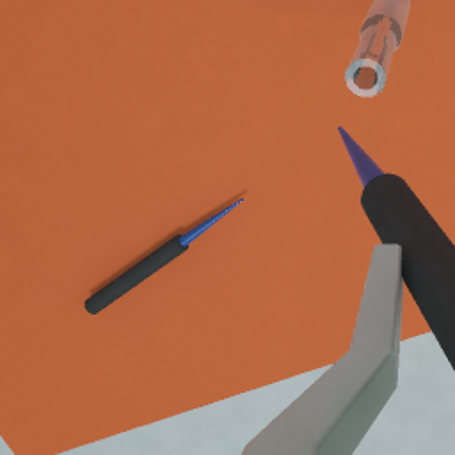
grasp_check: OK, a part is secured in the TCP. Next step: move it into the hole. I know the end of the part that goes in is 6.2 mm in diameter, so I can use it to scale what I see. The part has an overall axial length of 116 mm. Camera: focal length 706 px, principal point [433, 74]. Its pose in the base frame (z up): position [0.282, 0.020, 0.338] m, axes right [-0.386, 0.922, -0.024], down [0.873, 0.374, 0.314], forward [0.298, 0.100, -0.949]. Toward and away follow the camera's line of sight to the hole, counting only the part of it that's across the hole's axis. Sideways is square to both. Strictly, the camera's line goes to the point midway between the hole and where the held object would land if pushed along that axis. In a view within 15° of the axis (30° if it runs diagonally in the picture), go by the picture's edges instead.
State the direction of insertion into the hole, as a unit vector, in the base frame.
[0.00, 0.00, -1.00]

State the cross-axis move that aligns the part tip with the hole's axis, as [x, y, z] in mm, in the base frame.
[3.7, 1.8, 0.0]

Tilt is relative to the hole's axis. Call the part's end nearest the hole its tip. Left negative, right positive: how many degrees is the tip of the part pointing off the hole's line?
-17.3°

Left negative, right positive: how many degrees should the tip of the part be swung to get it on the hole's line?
17.3°

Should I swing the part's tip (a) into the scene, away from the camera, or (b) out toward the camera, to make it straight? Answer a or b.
b

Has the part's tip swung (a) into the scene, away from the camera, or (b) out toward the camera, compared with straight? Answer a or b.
a

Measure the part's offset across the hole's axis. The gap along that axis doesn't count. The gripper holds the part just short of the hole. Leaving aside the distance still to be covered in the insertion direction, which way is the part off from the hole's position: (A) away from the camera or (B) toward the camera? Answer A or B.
B

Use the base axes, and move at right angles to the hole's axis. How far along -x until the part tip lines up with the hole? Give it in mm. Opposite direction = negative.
-3.7

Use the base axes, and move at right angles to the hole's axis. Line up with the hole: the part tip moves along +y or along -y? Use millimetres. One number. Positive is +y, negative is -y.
1.8

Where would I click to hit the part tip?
[340, 128]

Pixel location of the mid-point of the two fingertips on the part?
[448, 267]

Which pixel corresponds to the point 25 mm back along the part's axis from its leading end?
[362, 162]

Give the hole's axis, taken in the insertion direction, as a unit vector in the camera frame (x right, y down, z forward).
[0.02, -0.31, 0.95]

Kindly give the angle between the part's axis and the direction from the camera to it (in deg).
21.3

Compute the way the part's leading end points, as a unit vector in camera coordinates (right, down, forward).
[-0.32, -0.23, 0.92]

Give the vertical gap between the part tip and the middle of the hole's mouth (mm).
53.1

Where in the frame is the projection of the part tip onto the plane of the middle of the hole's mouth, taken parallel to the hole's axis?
[364, 66]
